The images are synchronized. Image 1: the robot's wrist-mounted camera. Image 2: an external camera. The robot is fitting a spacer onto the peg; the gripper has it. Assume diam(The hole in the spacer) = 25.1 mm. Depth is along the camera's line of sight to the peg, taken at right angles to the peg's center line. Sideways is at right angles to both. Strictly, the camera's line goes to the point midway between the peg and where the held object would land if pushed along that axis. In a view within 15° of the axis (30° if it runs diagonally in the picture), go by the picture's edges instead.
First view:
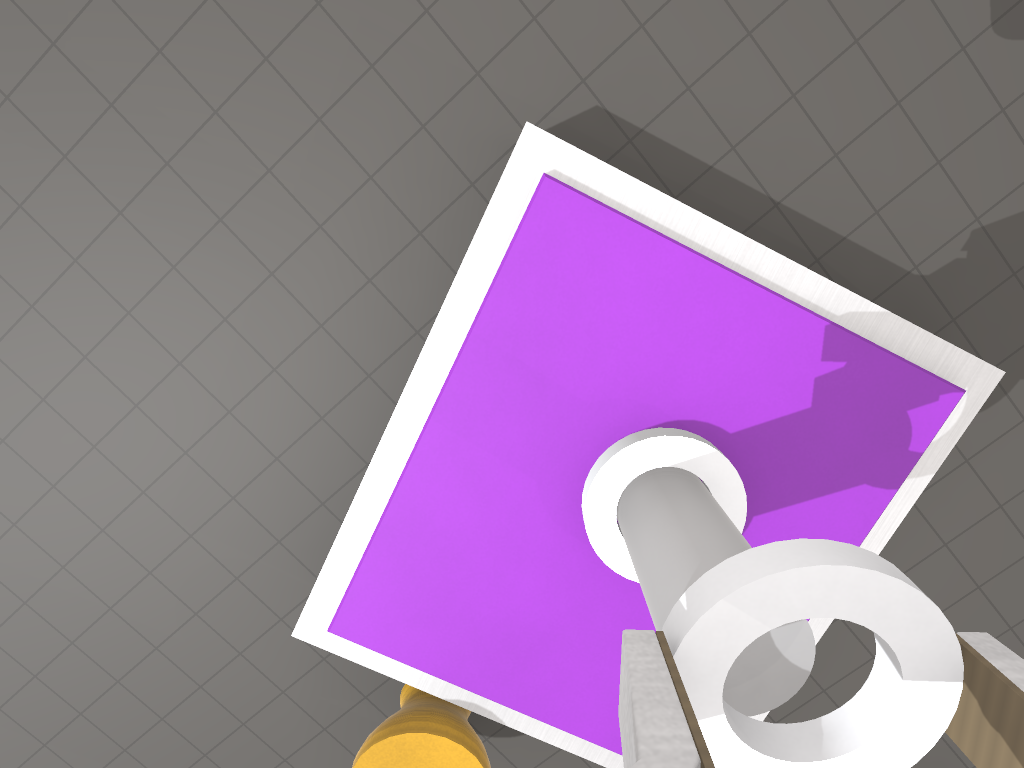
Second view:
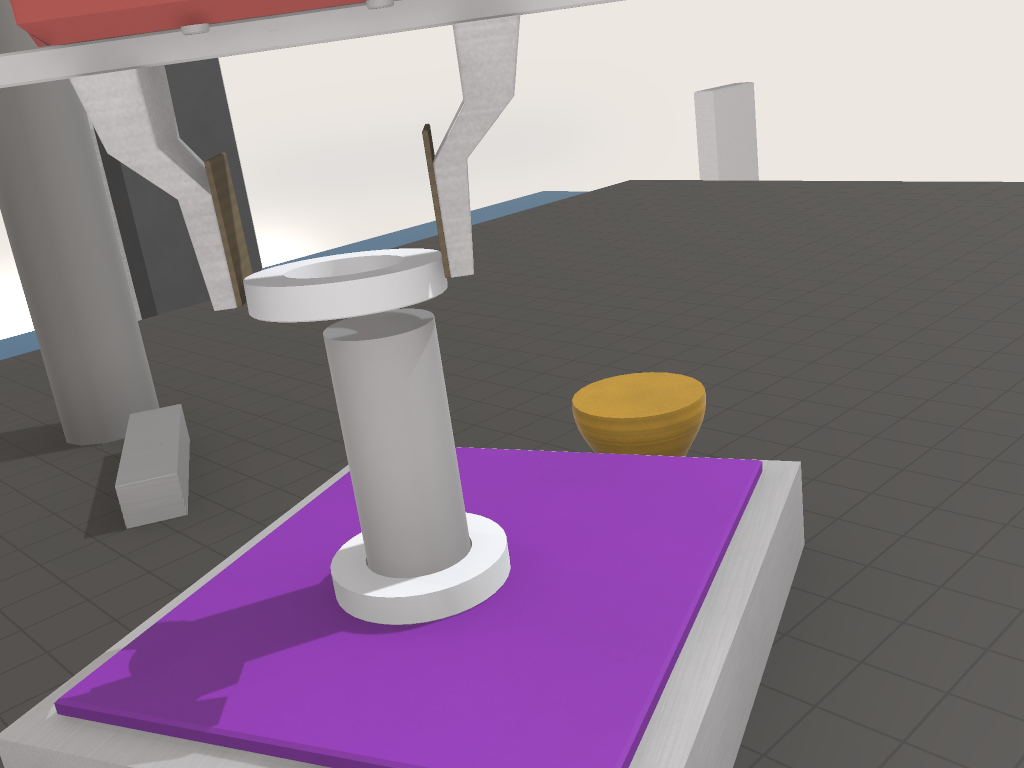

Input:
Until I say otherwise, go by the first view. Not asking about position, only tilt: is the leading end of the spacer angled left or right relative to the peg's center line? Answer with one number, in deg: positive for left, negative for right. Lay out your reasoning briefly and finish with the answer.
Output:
Leading end at (791, 657)
10 mm back along its center line: (821, 709)
If it were straight, that would be at (823, 706)
The difference has a component of 3.2 px left
At about 7.43 px/mm, that's 3.2 / 7.43 = 0.4 mm
Its tail end leans asin(0.4 / 10) = 2° that way, so its leading end points right
Final answer: -2
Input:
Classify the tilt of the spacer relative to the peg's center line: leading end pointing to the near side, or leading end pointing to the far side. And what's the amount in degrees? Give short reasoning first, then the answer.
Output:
Leading end at (791, 657)
10 mm back along its center line: (821, 709)
If it were straight, that would be at (823, 706)
The difference has a component of 2.1 px to the far side
At about 6.15 px/mm, that's 2.1 / 6.15 = 0.3 mm
Its tail end leans asin(0.3 / 10) = 2° that way, so its leading end points to the near side
Final answer: 2° to the near side
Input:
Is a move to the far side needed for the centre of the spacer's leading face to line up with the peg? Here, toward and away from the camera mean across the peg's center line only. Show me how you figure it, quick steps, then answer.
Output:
The first view: leading end at (791, 657), peg at (742, 656)
The second view: leading end at (349, 299), peg at (378, 324)
Let g be the gap along the axis, d the offset away from the first view's camera, and s the offset to the right in the first view
s ≈ 6.6 mm
In the first view it looks 2.9 mm out along the axis: 0.65 g + 0.76 d - 0.03 s = 2.9
In the second view it looks 6.1 mm out along the axis: 0.97 g + 0.22 d - 0.1 s = 6.1
Solving: g = 7.5 mm, d = -2.3 mm
Final answer: yes
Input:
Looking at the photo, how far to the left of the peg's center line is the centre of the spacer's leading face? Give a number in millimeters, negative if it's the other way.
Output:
-6.6
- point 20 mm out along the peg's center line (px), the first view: (794, 754)
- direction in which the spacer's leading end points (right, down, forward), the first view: [0.03, -0.28, 0.96]
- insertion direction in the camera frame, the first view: [0.01, -0.23, 0.97]
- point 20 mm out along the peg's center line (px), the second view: (362, 233)
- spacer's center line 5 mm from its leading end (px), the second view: (346, 275)
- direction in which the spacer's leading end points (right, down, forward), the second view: [0.11, 0.96, 0.27]
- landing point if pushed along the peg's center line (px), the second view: (356, 333)
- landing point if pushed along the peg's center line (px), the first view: (772, 627)
